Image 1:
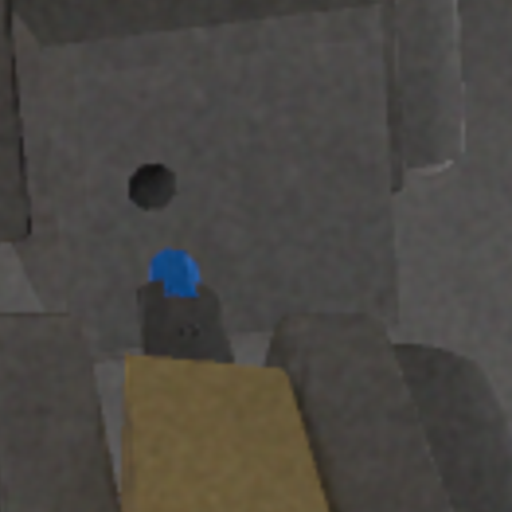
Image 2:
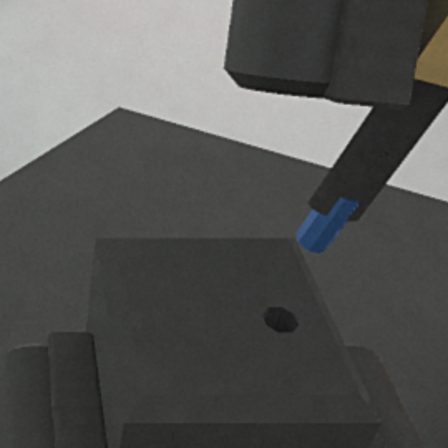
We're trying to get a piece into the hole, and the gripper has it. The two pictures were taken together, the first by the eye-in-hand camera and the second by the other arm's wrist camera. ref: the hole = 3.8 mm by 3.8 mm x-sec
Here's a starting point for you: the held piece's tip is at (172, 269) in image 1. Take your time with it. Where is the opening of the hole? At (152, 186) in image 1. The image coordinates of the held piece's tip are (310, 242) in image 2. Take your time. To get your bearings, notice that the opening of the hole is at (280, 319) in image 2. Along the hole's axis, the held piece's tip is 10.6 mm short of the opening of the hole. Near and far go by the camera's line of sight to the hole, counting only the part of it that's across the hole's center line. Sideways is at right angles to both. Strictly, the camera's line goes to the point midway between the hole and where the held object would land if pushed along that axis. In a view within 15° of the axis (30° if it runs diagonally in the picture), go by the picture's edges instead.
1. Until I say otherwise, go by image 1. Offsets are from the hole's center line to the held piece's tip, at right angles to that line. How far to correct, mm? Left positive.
-1.4 mm

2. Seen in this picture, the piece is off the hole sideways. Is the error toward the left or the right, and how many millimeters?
Toward the left, 1.4 mm

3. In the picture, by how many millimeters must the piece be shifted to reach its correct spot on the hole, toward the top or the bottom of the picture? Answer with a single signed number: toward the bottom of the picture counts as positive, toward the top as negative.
-2.2 mm

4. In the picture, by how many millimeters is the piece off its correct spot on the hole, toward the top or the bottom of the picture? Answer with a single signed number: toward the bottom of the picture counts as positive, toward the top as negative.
+2.2 mm

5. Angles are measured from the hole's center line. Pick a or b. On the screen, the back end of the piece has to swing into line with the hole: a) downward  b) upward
a

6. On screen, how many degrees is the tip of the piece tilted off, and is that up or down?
2°, down

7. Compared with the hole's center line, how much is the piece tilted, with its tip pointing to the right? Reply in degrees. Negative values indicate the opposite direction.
13
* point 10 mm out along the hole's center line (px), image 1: (190, 237)
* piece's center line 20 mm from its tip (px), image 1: (195, 394)
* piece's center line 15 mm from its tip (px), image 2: (383, 140)
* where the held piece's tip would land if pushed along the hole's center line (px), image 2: (288, 305)
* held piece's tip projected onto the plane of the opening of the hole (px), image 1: (133, 213)

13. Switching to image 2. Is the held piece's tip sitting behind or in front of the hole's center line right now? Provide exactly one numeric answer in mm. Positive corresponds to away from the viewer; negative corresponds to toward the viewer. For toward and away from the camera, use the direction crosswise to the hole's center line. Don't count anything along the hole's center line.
2.6

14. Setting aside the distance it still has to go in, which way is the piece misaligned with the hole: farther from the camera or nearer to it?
Farther
